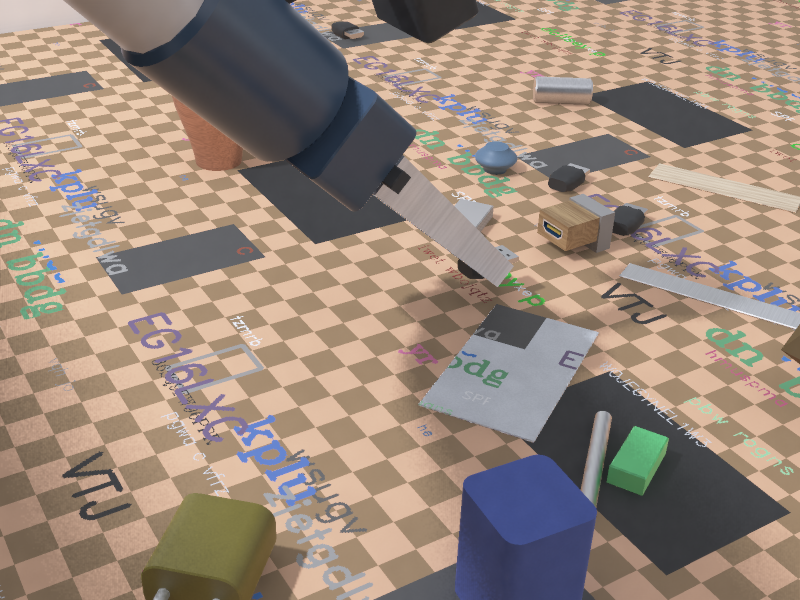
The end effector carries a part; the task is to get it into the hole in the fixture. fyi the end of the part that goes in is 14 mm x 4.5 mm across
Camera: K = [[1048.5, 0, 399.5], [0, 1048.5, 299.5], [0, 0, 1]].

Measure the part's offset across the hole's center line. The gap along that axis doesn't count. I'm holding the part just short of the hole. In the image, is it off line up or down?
down
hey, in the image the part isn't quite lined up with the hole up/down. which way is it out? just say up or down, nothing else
down
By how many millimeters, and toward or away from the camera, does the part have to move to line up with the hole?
14.9 mm away from the camera.
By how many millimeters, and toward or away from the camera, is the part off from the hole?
14.9 mm toward the camera.
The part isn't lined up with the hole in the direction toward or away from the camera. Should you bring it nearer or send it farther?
Farther
